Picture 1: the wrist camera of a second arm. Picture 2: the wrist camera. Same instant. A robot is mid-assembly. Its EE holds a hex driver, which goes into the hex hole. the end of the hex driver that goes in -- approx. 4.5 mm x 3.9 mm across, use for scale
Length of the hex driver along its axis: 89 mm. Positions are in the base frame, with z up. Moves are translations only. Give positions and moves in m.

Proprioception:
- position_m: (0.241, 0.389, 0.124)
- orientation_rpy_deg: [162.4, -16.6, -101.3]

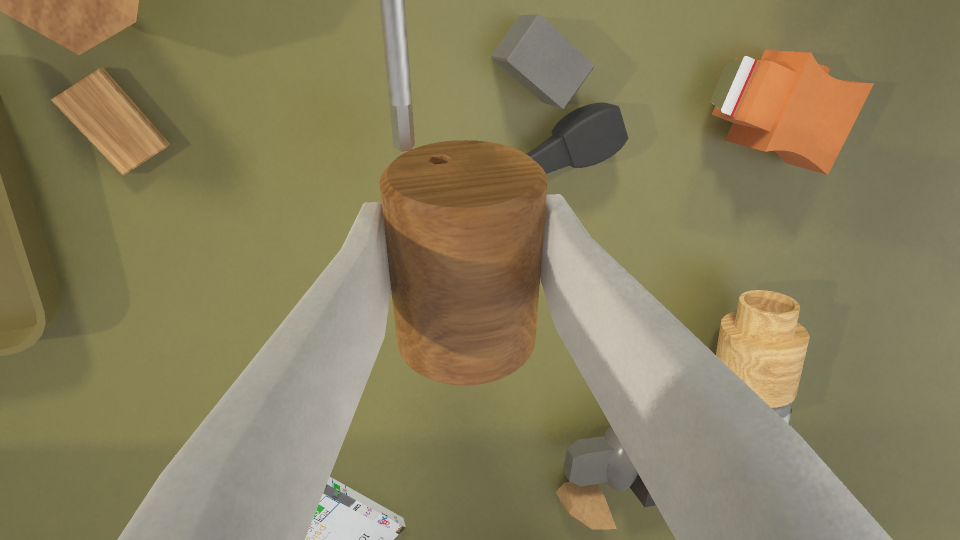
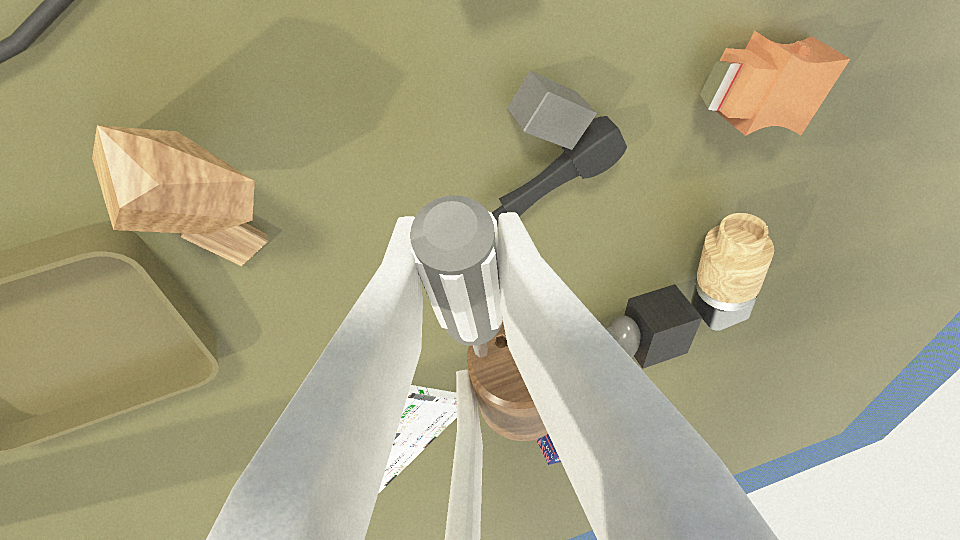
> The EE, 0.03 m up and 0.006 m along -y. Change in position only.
(0.000, -0.006, 0.030)

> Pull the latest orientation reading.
[162.4, -16.6, -101.3]
